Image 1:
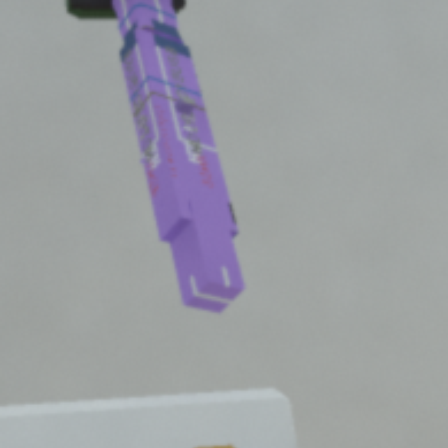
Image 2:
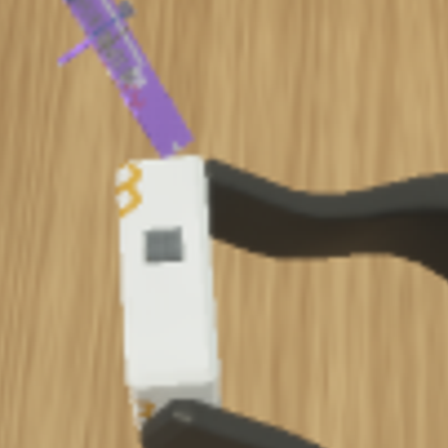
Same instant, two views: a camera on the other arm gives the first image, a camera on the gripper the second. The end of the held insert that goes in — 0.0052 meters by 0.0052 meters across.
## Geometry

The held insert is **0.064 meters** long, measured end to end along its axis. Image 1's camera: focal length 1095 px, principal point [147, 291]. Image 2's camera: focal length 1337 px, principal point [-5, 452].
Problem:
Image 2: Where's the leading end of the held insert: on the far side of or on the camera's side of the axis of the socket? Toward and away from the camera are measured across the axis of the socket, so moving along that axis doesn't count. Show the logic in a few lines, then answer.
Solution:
Image 2: tip at [170, 139], socket at [163, 245]
Image 1: tip at [214, 297], socket at [131, 410]
Let g be the gap along the axis, d the offset away from image 2's camera, and s the offset to the right in image 2
s ≈ 2.8 mm
In image 2 it looks 14.9 mm out along the axis: 0.51 g + 0.86 d - 0.01 s = 14.9
In image 1 it looks 11.7 mm out along the axis: 0.97 g - 0.05 d + 0.24 s = 11.7
Solving: g = 11.9 mm, d = 10.3 mm
=> far side

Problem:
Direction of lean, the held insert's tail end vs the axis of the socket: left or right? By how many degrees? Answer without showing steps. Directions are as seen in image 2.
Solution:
15° left

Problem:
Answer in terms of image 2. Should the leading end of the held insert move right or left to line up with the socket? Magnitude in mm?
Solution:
2.8 mm left
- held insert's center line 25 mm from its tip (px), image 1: [175, 137]
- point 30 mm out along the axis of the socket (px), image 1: [106, 167]
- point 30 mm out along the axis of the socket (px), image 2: [148, 126]
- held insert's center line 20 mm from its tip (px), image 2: [123, 60]
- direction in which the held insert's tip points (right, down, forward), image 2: [0.42, 0.32, 0.85]
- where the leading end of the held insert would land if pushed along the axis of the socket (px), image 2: [175, 184]
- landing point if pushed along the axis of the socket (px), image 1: [228, 398]
